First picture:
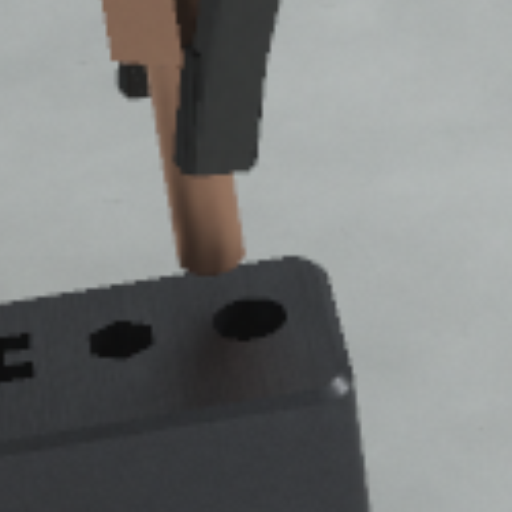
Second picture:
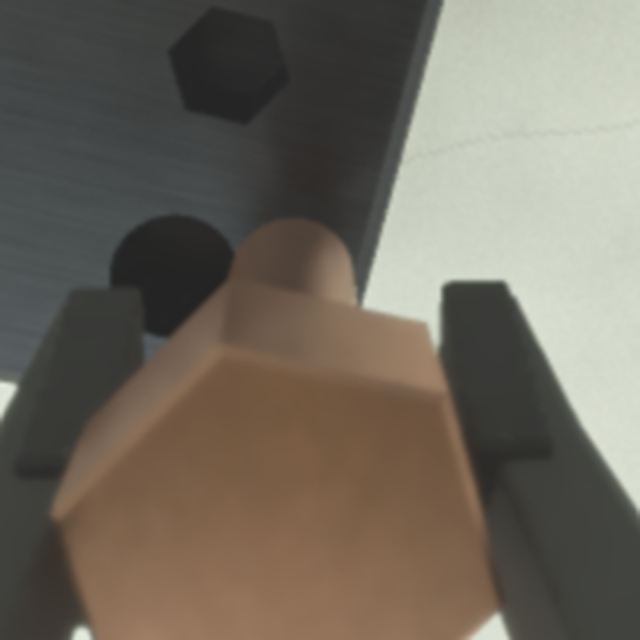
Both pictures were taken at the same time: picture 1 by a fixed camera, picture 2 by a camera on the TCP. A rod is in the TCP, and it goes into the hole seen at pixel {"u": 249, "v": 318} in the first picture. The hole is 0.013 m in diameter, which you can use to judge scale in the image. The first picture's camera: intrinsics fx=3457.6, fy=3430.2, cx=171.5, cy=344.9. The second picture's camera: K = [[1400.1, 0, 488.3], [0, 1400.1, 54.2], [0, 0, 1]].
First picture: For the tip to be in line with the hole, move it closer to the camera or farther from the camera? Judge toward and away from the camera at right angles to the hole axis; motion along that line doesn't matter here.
Closer
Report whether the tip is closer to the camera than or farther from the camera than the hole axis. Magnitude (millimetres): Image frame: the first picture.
Farther, 10.9 mm
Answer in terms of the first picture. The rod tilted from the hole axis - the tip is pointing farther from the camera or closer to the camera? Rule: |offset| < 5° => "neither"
neither
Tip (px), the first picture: (211, 259)
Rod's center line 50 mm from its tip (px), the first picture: (172, 9)
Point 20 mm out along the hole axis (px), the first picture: (235, 221)
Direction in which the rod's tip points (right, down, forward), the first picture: [0.14, 0.81, 0.56]
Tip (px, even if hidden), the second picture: (292, 275)
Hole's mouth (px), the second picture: (174, 277)
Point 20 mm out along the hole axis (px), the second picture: (153, 339)
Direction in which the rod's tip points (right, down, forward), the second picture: [-0.13, -0.11, 0.98]
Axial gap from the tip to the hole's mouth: 6.1 mm
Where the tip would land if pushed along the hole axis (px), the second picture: (292, 259)
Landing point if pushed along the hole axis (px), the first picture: (216, 288)
